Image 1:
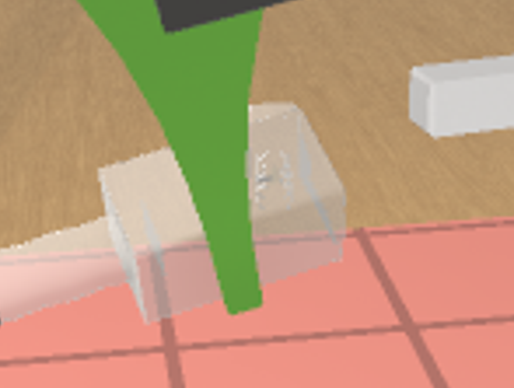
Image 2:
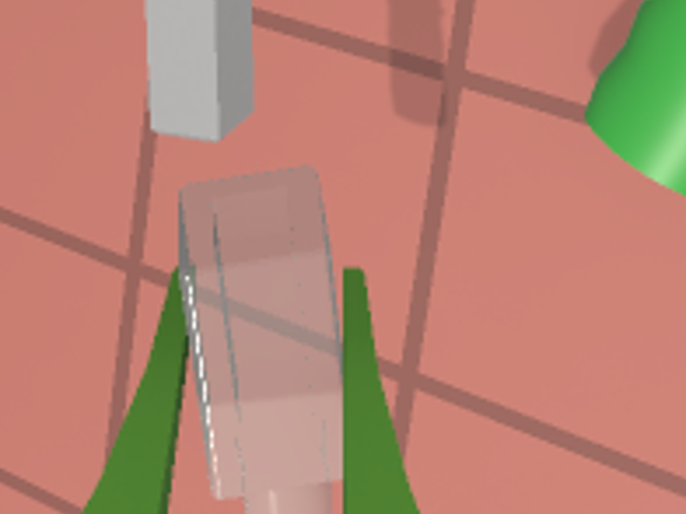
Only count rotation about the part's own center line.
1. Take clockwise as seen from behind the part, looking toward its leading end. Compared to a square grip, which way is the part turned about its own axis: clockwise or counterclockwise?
Clockwise
